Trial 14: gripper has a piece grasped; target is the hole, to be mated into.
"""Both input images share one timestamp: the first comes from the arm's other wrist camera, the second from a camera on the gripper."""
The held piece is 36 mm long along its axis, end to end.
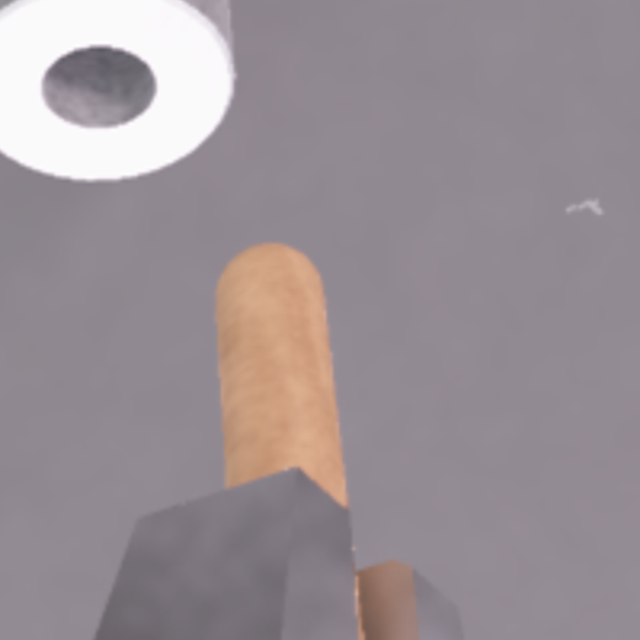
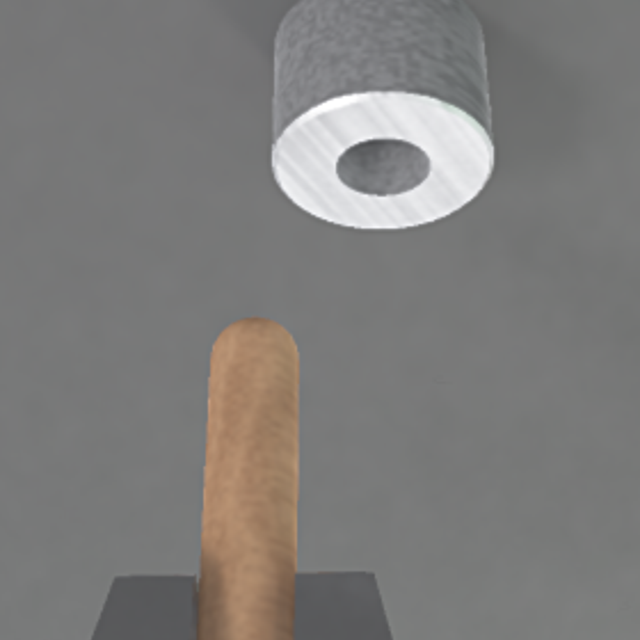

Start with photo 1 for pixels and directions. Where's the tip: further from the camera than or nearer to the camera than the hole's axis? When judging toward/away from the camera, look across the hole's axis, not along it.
further
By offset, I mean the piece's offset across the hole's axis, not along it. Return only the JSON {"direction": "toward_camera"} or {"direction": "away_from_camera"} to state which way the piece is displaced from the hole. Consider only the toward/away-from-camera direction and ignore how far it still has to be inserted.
{"direction": "away_from_camera"}
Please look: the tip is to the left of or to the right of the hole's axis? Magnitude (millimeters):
right, 10.4 mm
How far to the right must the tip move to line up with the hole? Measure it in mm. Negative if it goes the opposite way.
-10.4
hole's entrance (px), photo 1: (99, 88)
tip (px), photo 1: (266, 258)
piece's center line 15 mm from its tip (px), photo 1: (282, 446)
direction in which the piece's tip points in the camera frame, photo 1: [-0.15, -0.64, 0.76]
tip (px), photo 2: (256, 324)
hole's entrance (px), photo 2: (383, 167)
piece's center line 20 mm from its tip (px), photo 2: (248, 563)
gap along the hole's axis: 11.1 mm
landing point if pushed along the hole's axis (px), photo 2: (259, 210)
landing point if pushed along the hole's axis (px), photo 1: (256, 138)
